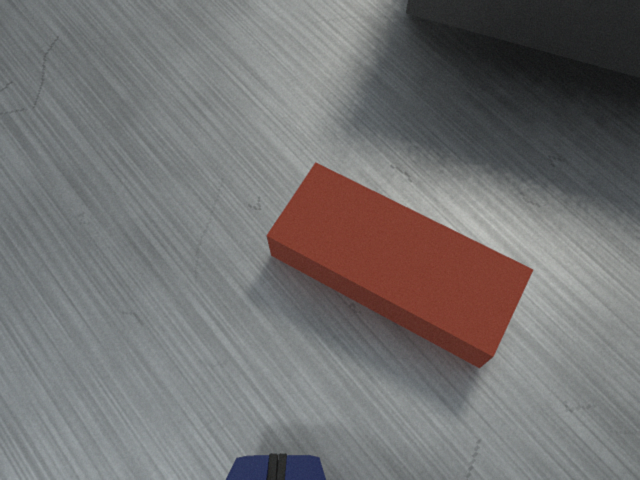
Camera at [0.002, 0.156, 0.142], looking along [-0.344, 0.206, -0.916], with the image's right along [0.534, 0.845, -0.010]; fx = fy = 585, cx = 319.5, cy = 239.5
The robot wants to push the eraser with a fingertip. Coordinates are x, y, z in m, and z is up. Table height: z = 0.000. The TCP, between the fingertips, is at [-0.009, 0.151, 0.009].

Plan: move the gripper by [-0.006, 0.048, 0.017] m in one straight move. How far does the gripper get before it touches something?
All the way
